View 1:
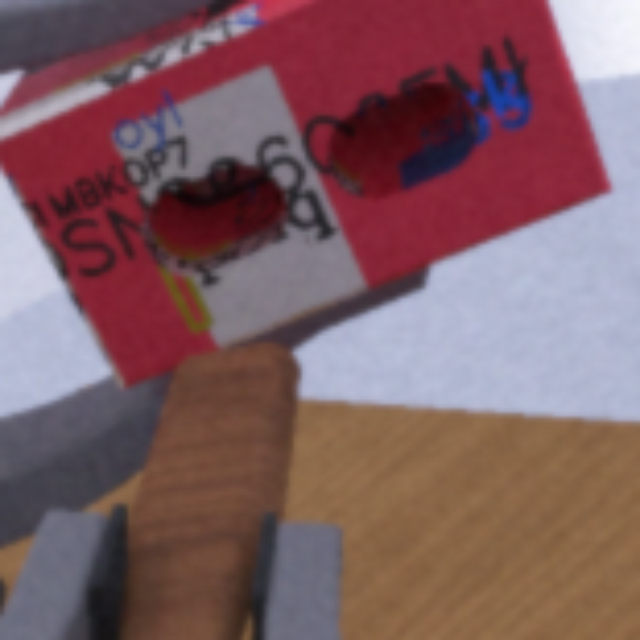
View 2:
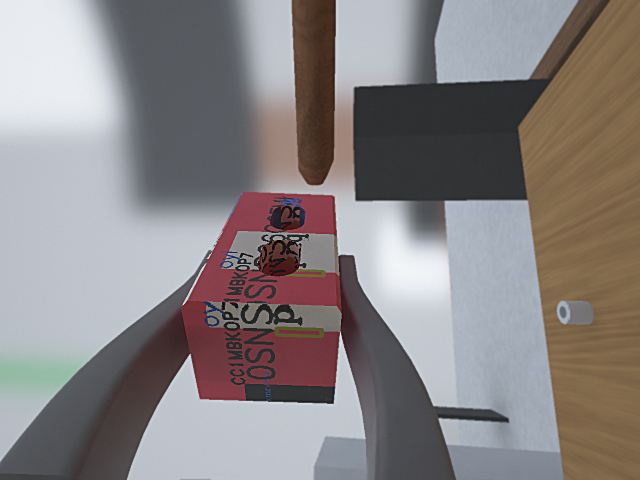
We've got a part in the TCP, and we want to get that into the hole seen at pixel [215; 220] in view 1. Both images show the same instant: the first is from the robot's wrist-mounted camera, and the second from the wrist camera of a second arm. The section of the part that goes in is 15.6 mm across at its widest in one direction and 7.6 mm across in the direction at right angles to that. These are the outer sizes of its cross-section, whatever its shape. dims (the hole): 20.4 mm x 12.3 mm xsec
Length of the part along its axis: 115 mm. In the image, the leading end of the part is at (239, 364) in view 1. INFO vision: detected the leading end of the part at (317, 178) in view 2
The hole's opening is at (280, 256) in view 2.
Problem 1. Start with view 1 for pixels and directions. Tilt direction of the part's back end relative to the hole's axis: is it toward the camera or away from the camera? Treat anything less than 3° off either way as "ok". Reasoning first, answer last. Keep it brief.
If it were straight, the part would be seen about 24° from end-on
It's seen about 23° from end-on
Its back end leans 24 - 23 = 1° toward the camera, so its leading end points away from the camera
Final answer: ok

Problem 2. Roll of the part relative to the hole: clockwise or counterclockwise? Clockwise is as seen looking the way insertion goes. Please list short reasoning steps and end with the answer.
Across its leading end, its midline runs from (202, 371) to (276, 358)
Matched to the hole, that would run from (204, 378) to (274, 351)
So it's rolled about 12° clockwise
Final answer: clockwise

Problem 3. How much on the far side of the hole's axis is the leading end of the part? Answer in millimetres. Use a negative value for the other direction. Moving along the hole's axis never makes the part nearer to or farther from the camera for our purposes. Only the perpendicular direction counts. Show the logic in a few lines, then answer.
View 1: leading end at (239, 364), hole at (215, 220)
View 2: leading end at (317, 178), hole at (280, 256)
Let g be the gap along the axis, d the offset away from view 1's camera, and s the offset to the right in view 1
s ≈ 5.1 mm
In view 1 it looks 16.6 mm out along the axis: 0.33 g + 0.94 d - 0.04 s = 16.6
In view 2 it looks 20.4 mm out along the axis: 0.84 g - 0.33 d + 0.43 s = 20.4
Solving: g = 25.2 mm, d = 9.0 mm
Final answer: 9.0

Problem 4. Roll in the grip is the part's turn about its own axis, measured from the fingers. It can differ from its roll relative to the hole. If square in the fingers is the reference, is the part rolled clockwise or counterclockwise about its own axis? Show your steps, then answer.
Across its leading end, its midline runs from (202, 371) to (276, 358)
Square in the fingers, that would run from (201, 363) to (277, 366)
So it's rolled about 14° counterclockwise
Final answer: counterclockwise
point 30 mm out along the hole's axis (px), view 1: (202, 306)
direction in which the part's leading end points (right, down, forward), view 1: [0.02, -0.47, 0.88]
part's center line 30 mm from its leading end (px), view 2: (315, 52)
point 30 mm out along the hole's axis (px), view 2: (277, 159)
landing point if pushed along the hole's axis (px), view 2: (314, 258)
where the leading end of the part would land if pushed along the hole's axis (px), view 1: (245, 288)

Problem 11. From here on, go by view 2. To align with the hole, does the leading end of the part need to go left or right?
left

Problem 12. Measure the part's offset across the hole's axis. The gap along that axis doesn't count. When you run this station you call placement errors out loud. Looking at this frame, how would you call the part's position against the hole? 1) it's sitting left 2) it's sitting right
2
